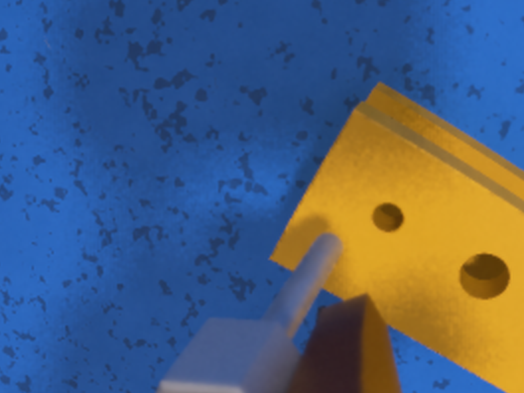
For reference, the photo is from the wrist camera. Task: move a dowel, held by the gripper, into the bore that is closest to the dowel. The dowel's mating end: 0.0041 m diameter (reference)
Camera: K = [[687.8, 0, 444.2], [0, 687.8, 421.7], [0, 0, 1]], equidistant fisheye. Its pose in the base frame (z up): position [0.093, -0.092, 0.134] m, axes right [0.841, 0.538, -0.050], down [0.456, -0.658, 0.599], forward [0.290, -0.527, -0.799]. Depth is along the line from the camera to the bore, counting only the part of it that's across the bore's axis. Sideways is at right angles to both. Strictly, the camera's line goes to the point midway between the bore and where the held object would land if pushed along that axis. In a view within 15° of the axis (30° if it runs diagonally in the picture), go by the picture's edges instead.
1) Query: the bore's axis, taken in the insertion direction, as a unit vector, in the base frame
[0.00, 0.00, -1.00]
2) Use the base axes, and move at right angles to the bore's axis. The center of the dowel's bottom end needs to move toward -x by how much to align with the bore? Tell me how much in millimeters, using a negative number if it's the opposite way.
-6
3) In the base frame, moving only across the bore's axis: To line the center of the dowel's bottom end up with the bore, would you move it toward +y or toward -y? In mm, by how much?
+y, 1 mm
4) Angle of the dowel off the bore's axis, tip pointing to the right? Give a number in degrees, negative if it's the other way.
2
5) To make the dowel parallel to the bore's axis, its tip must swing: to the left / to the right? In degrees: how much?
left, 2°
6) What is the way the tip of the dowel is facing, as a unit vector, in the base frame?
[0.04, 0.01, -1.00]
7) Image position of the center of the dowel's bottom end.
(328, 246)
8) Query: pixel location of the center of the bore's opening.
(387, 218)
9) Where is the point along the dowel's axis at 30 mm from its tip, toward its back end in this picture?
(259, 357)
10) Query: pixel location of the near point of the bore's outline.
(393, 205)
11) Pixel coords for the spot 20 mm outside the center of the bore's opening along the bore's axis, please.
(369, 268)
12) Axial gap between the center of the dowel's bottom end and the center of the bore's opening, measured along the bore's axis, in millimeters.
18 mm
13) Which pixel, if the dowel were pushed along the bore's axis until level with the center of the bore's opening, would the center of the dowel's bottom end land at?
(350, 205)
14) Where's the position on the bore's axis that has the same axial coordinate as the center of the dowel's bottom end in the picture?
(371, 261)
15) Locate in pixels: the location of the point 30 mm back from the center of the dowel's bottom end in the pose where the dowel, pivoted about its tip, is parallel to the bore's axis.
(271, 361)
